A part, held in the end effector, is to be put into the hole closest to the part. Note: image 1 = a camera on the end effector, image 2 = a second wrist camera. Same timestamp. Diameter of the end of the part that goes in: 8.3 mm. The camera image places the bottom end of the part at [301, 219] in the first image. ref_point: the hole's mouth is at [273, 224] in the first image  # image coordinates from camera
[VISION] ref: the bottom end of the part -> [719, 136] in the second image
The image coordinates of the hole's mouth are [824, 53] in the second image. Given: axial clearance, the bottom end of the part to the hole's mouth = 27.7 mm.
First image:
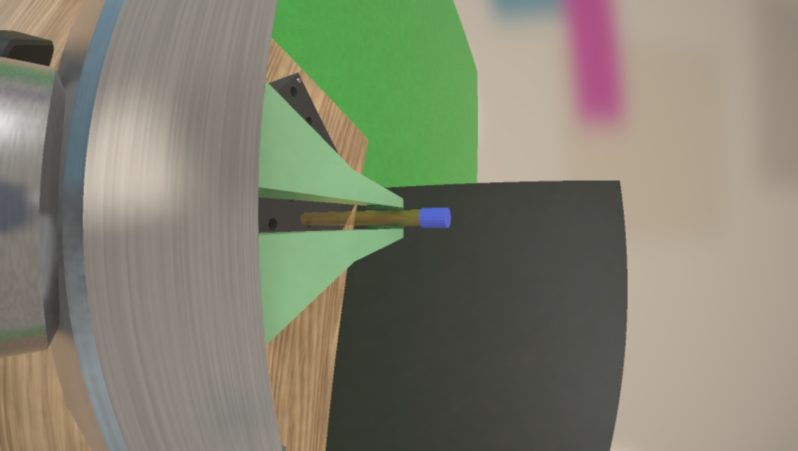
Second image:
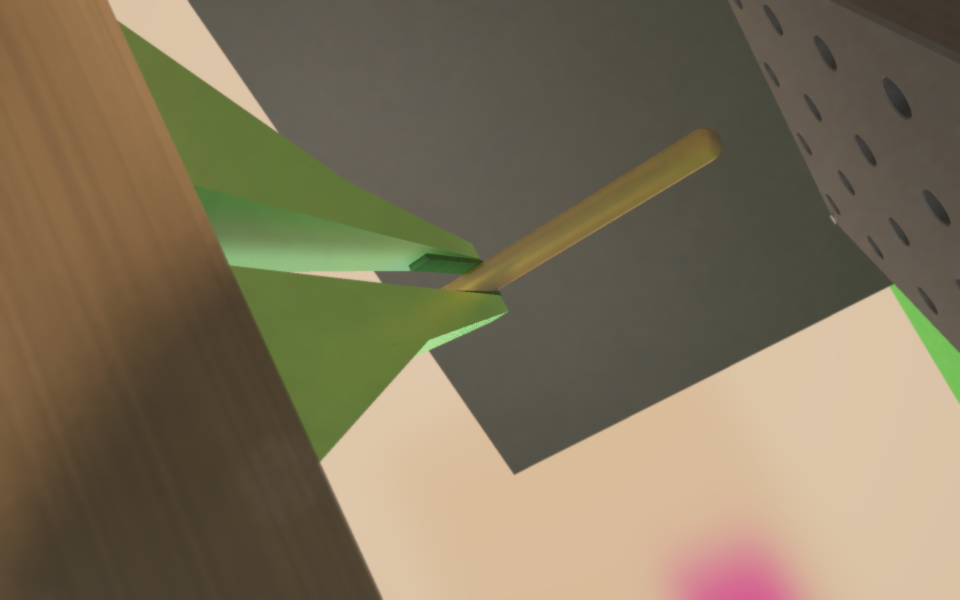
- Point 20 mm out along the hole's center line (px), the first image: [293, 224]
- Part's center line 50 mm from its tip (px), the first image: [366, 218]
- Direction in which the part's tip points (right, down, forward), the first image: [-0.90, 0.00, 0.44]
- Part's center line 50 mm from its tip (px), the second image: [542, 244]
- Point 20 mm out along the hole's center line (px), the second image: [742, 106]
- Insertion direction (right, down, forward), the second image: [0.80, -0.50, -0.33]
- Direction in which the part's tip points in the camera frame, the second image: [0.82, -0.49, -0.30]
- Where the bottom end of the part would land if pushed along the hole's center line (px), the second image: [833, 64]
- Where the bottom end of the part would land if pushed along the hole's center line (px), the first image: [272, 219]
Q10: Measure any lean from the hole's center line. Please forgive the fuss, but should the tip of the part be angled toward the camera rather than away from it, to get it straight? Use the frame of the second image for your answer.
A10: Yes
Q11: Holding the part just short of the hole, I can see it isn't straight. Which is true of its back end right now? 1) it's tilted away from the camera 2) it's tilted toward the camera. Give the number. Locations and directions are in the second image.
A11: 2
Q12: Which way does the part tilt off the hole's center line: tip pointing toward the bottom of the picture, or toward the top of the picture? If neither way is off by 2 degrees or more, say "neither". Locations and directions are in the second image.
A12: neither
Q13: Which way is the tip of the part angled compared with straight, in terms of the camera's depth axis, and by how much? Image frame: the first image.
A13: Away from the camera, 2°
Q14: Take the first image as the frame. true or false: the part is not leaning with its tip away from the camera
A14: false
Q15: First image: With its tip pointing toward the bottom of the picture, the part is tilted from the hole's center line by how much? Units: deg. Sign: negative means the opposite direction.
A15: 0
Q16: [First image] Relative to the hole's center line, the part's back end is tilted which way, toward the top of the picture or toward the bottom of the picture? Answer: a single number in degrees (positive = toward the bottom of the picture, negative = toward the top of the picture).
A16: 0
